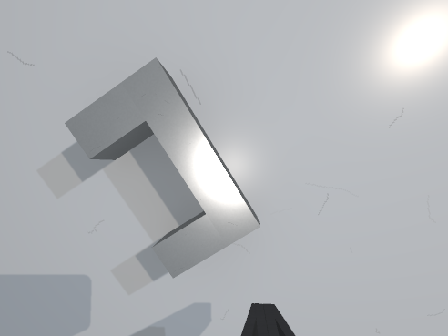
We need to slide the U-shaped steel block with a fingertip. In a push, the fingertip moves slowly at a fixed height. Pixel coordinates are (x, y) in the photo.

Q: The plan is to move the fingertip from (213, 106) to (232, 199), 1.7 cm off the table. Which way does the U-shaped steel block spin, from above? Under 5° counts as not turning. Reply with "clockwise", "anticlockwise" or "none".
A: clockwise
